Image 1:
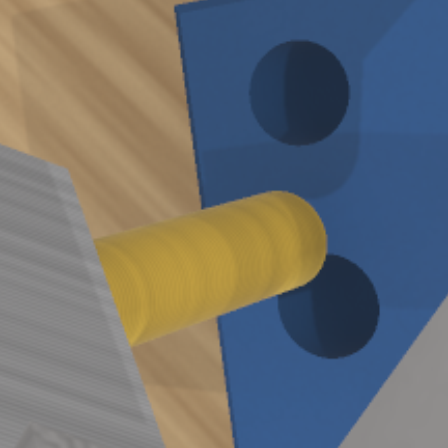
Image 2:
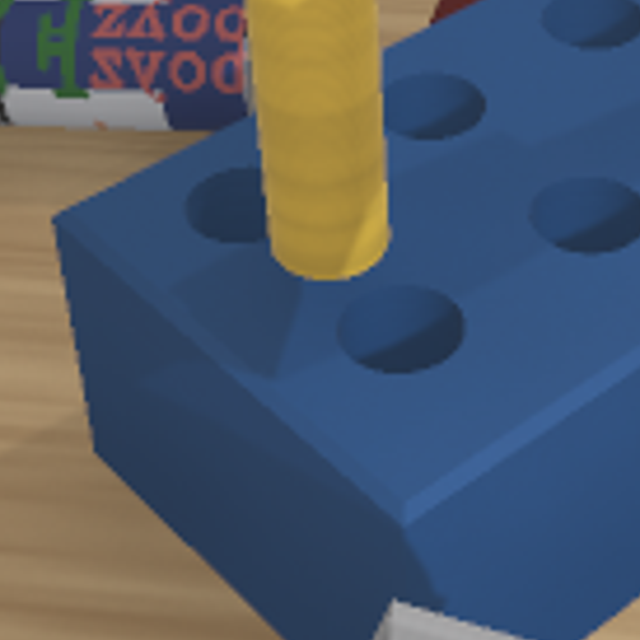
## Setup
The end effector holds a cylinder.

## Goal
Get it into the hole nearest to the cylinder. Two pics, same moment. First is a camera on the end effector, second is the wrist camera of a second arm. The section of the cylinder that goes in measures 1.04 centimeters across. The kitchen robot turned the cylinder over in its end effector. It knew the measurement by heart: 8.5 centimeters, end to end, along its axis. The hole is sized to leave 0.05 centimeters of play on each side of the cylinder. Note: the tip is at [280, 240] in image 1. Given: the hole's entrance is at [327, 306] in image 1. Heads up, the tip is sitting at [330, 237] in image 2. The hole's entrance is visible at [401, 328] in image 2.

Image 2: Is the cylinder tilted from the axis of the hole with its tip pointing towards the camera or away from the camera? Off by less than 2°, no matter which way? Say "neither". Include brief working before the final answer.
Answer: Tip at [330, 237]
20 mm back along its center line: [315, 60]
If it were straight, that would be at [316, 52]
The difference has a component of 8.3 px towards the camera
At about 7.1 px/mm, that's 8.3 / 7.1 = 1.2 mm
Its rear end leans asin(1.2 / 20) = 3° that way, so its tip points away from the camera
Answer: Away
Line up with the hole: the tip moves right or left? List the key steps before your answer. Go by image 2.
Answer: Tip at [330, 237], hole at [401, 328]
Gap along the axis ≈ 6.2 mm
Pushed straight in, it lands at [333, 290]
Its miss has a component of 65.0 px left
Scale that way ≈ 11.32 px/mm
Offset = 65.0 / 11.32 = 5.7 mm
Answer: Right
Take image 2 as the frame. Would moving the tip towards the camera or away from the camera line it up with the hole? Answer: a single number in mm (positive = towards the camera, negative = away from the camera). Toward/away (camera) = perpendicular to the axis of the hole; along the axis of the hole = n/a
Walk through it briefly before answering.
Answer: Image 2: tip at [330, 237], hole at [401, 328]
Image 1: tip at [280, 240], hole at [327, 306]
Let g be the gap along the axis, d the offset away from image 2's camera, and s the offset to the right in image 2
s ≈ -5.7 mm
In image 2 it looks 8.2 mm out along the axis: 0.73 g + 0.68 d + 0.02 s = 8.2
In image 1 it looks 2.2 mm out along the axis: 0.44 g - 0.69 d - 0.58 s = 2.2
Solving: g = 6.2 mm, d = 5.6 mm
Answer: 5.6
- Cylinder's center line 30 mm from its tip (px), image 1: [122, 289]
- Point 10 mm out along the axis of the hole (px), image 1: [285, 319]
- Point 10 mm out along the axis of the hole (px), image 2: [397, 241]
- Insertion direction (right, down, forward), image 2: [-0.01, 0.80, 0.61]
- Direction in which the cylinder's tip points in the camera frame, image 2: [-0.01, 0.76, 0.65]
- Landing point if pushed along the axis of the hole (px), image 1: [306, 234]
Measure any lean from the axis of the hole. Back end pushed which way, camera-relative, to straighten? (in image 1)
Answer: Toward the camera.
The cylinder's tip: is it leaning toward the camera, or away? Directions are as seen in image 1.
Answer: toward
